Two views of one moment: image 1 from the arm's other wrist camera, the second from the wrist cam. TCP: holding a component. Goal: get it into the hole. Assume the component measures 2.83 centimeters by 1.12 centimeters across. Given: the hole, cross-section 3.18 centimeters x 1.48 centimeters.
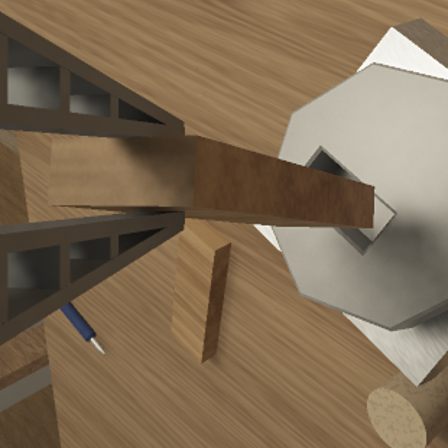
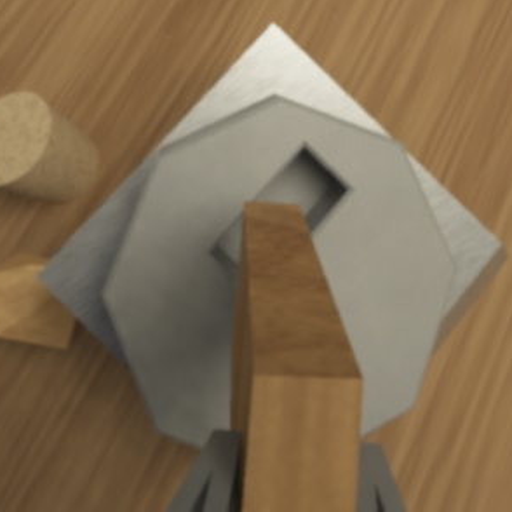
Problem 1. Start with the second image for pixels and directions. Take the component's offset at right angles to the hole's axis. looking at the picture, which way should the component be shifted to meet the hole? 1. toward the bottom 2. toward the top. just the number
2
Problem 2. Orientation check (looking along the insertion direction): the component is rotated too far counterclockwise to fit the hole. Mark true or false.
True
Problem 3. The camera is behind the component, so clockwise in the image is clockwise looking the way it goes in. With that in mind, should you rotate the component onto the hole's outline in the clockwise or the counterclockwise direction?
Rotate it in the clockwise direction.
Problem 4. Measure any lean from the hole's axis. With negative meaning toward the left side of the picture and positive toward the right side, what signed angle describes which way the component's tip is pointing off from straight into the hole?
+2°
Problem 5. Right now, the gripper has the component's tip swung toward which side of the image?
Right
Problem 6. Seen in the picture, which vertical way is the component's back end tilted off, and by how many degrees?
Down, 2°
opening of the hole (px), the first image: (341, 199)
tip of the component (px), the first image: (324, 206)
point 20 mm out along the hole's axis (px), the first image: (313, 192)
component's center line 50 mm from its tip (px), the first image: (234, 191)
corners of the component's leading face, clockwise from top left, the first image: (278, 186), (374, 186), (373, 228), (277, 226)
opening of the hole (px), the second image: (280, 221)
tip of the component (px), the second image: (265, 276)
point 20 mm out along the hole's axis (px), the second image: (288, 239)
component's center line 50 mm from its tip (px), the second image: (278, 376)
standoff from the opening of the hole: 25.4 mm
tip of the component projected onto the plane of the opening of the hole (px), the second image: (258, 248)
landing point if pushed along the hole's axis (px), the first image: (359, 214)
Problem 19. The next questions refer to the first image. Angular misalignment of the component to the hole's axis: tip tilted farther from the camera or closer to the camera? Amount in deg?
farther, 2°
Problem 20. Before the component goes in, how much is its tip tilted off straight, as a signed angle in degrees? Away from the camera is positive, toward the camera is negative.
+2°
